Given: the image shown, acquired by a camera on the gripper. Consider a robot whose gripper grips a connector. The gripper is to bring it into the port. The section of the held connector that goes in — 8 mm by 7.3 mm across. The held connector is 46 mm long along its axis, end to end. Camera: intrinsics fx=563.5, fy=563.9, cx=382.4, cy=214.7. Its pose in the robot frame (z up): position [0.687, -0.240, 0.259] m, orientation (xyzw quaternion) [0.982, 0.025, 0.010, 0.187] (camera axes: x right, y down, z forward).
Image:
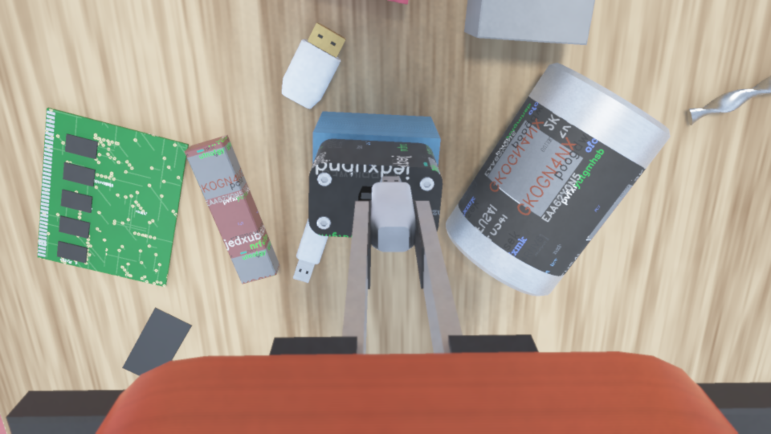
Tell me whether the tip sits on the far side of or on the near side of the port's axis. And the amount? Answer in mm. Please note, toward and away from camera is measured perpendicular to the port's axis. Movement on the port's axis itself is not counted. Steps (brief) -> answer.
Tip at [390, 186], port at [370, 196]
Gap along the axis ≈ 6.7 mm
Pushed straight in, it lands at [390, 180]
Its miss has a component of 16.1 px to the near side
Scale that way ≈ 2.76 px/mm
Offset = 16.1 / 2.76 = 5.8 mm
=> Near side, 5.8 mm
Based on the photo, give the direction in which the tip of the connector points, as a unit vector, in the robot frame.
[0.01, -0.03, -1.00]
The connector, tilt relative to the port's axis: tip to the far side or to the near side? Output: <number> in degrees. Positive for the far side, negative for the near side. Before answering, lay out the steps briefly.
If it were straight, the connector would be seen about 19° from end-on
It's seen about 17° from end-on
Its tail end leans 19 - 17 = 2° to the near side, so its tip points to the far side
=> +2
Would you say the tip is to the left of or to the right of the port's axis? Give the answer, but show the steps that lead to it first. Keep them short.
Tip at [390, 186], port at [370, 196]
Gap along the axis ≈ 6.7 mm
Pushed straight in, it lands at [390, 180]
Its miss has a component of 20.1 px right
Scale that way ≈ 2.91 px/mm
Offset = 20.1 / 2.91 = 6.9 mm
=> Right
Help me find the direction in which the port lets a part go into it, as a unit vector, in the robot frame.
[0.00, 0.00, -1.00]
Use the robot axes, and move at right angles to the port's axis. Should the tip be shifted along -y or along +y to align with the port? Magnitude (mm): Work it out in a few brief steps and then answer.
Move right ≈ -6.9 mm, along [1.00, 0.07, 0.00]
Move to the far side ≈ 5.8 mm, along [0.07, -1.00, 0.00]
y: -6.9 × 0.07 + 5.8 × -1.0 = -6.3 mm
=> -y, 6.3 mm
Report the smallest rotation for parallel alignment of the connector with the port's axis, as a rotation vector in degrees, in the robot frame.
[2, 1, 0]
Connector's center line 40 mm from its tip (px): [393, 230]
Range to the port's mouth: 19.5 cm
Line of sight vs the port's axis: 20°
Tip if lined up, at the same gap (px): [370, 203]
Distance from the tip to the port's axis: 9.1 mm
